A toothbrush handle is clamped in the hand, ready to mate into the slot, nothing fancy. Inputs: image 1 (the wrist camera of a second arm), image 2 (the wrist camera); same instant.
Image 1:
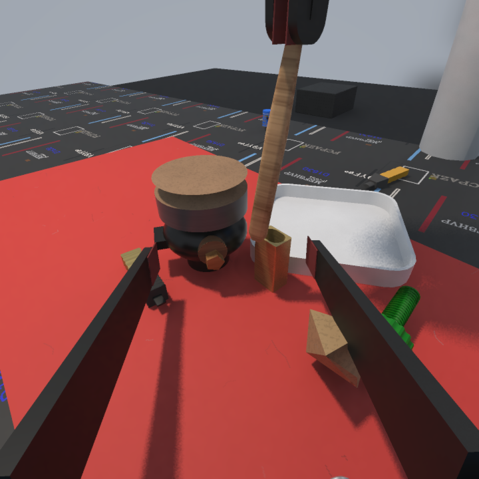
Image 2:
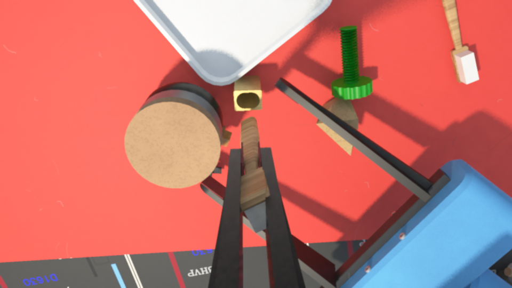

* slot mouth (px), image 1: (273, 235)
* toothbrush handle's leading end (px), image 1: (256, 239)
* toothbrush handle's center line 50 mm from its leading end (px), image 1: (273, 151)
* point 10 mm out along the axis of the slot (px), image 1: (274, 221)
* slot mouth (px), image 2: (248, 100)
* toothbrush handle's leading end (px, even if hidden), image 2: (248, 121)
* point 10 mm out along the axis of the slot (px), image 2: (248, 105)
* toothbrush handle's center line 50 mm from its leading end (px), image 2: (249, 137)
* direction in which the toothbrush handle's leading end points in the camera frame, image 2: [-0.03, -0.23, 0.97]
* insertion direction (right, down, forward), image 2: [-0.03, -0.41, 0.91]
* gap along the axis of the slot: 3.3 mm
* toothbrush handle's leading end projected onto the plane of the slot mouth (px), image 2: (248, 119)
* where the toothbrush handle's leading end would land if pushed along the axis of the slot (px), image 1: (256, 244)

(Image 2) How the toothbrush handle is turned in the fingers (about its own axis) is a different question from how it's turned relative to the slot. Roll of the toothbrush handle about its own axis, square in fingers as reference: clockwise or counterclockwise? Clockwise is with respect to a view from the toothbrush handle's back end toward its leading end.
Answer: counterclockwise

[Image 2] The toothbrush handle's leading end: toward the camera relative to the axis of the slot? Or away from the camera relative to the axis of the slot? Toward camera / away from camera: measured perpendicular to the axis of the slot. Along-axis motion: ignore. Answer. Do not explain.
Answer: away

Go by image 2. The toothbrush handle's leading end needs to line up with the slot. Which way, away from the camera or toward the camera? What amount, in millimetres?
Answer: toward, 13.6 mm

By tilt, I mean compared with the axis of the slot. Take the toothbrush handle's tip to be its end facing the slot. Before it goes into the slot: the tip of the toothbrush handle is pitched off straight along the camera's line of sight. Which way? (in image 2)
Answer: Away from the lens

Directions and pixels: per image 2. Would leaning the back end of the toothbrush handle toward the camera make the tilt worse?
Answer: Yes

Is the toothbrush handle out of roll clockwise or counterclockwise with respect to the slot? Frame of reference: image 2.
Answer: counterclockwise

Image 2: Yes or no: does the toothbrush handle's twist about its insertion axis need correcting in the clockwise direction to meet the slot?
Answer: Yes

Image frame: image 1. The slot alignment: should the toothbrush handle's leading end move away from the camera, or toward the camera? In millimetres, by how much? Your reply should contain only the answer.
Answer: away, 9.6 mm

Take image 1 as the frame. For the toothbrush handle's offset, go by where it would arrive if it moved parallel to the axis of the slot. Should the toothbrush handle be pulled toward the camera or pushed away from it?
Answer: pushed

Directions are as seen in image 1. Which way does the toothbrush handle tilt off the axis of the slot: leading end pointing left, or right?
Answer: left

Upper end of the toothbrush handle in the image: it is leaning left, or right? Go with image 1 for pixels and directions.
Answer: right
